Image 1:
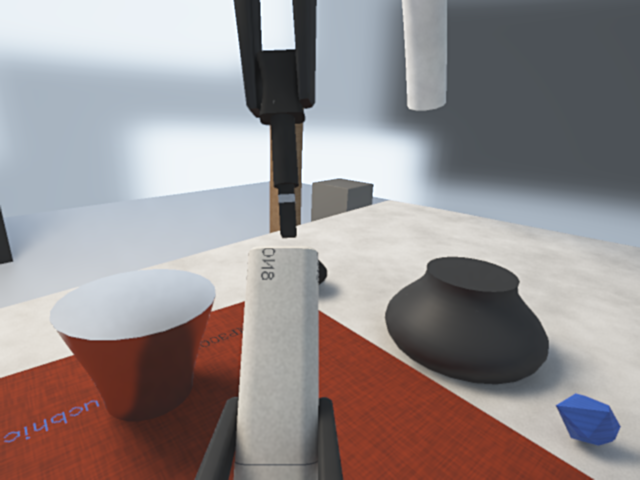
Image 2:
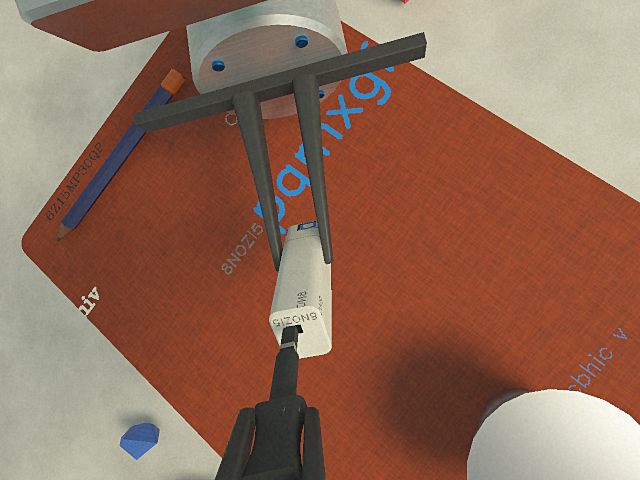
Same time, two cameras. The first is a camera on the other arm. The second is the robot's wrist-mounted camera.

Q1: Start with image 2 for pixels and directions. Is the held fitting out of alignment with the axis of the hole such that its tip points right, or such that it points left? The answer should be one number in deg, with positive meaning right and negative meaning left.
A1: 0
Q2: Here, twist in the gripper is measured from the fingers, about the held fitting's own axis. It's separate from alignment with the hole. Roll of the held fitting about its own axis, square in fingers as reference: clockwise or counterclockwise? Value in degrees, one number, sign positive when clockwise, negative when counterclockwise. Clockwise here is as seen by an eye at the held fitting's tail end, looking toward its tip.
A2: -15
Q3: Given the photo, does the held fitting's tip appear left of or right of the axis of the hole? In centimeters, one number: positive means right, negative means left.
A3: -0.1
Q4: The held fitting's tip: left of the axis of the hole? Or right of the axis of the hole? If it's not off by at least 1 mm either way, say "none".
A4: Left
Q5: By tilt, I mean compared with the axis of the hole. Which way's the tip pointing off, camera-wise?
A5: Away from the camera.
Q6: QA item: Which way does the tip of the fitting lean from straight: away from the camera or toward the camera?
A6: The tip leans 10° away from the camera.
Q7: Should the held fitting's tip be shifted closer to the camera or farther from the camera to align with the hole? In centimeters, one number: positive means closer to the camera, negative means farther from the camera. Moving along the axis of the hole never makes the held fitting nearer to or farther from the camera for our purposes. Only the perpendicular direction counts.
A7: -0.3
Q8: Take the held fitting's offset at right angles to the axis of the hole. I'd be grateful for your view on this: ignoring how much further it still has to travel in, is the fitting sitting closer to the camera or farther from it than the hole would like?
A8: closer
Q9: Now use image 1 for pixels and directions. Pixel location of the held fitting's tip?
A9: (288, 237)
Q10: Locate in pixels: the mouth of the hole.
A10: (289, 254)
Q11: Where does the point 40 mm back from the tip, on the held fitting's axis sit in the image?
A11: (280, 85)
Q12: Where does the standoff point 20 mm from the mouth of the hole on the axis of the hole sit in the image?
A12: (291, 182)
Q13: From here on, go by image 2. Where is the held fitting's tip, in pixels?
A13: (290, 329)
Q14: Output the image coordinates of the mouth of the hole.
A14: (294, 329)
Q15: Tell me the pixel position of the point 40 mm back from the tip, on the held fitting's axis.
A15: (277, 445)
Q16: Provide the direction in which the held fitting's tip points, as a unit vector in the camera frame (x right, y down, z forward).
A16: [0.00, -0.35, 0.94]
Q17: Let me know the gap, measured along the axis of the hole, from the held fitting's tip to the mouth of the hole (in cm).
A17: 0.3 cm
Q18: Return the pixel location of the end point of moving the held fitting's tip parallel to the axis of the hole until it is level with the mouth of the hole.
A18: (291, 321)
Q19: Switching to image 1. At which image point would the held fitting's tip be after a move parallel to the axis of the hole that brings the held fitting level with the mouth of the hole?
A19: (288, 250)
